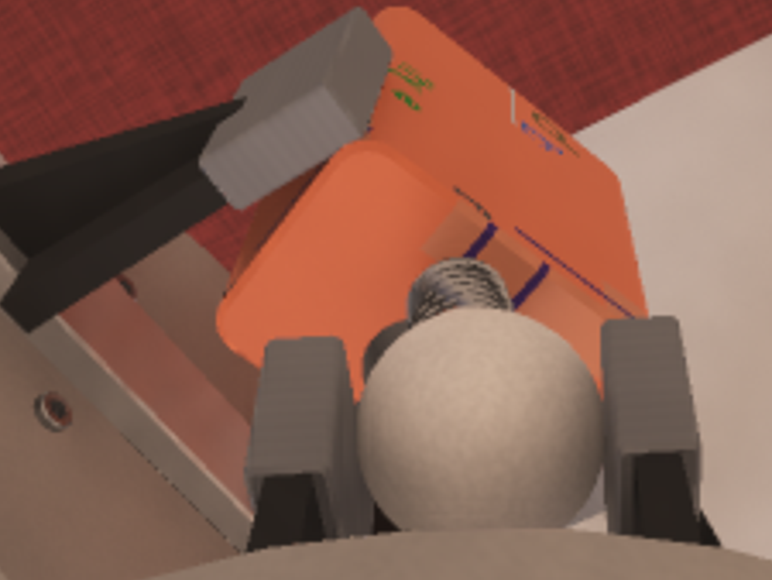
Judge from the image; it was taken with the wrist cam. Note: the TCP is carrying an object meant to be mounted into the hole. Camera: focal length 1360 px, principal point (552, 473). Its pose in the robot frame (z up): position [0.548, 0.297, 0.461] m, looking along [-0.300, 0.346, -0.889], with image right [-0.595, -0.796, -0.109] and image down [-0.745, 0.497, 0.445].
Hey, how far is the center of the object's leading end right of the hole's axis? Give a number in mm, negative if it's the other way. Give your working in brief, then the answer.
Leading end at (458, 302), hole at (419, 370)
Gap along the axis ≈ 0.8 mm
Pushed straight in, it lands at (458, 299)
Its miss has a component of 33.8 px right
Scale that way ≈ 8.74 px/mm
Offset = 33.8 / 8.74 = 3.9 mm
=> 3.9

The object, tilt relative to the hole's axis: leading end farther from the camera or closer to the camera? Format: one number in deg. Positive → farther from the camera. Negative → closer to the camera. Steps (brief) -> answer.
If it were straight, the object would be seen about 26° from end-on
It's seen about 29° from end-on
Its rear end leans 29 - 26 = 3° farther from the camera, so its leading end points closer to the camera
=> -3

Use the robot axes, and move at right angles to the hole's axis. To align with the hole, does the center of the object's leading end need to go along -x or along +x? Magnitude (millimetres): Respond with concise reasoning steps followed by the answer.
Move right ≈ -3.9 mm, along [-0.67, -0.72, -0.16]
Move farther from the camera ≈ 9.5 mm, along [-0.72, 0.69, -0.09]
x: -3.9 × -0.67 + 9.5 × -0.72 = -4.2 mm
=> -x, 4.2 mm

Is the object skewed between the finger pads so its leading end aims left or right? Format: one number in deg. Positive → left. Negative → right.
6

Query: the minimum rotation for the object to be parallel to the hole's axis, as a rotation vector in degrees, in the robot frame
[-3, 6, 0]

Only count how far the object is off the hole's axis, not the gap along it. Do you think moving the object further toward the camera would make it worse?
Yes

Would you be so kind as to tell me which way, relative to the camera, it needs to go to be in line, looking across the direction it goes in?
Away from the camera

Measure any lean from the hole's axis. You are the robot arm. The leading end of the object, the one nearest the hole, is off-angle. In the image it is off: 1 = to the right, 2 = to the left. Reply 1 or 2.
2

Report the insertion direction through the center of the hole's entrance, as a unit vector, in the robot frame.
[0.17, 0.05, -0.98]

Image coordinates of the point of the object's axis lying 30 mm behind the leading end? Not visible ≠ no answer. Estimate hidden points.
(485, 454)

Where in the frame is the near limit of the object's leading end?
(462, 256)

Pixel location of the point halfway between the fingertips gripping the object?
(481, 419)

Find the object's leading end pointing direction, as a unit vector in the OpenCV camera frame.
[-0.14, -0.58, 0.80]
